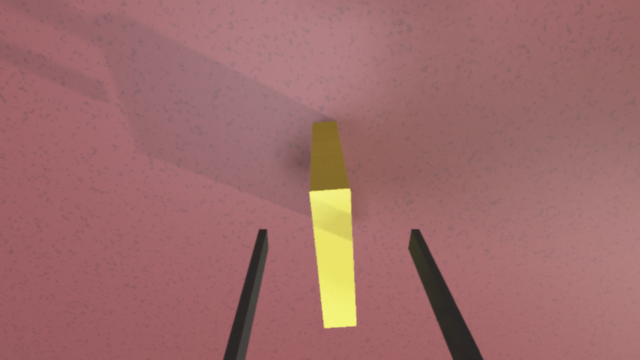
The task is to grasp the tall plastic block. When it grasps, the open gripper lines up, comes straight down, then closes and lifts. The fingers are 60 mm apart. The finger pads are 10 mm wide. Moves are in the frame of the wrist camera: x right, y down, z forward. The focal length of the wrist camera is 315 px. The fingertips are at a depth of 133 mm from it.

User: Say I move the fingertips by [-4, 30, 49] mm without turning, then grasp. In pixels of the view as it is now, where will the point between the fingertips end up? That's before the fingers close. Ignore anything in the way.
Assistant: [327, 275]

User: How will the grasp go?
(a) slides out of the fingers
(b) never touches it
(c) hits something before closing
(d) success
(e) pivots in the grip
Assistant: b
